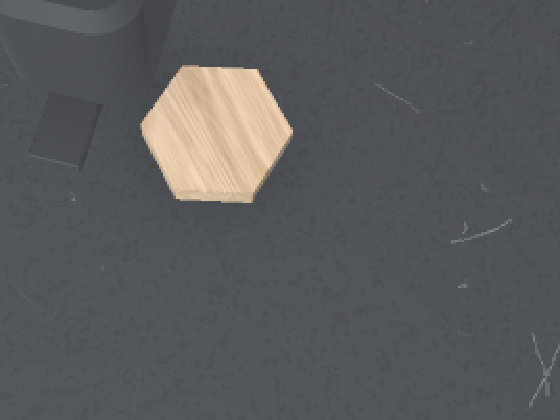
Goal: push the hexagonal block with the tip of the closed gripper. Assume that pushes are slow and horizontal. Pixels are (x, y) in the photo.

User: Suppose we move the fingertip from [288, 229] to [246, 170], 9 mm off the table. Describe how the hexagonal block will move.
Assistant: It slides along with almost no turn.
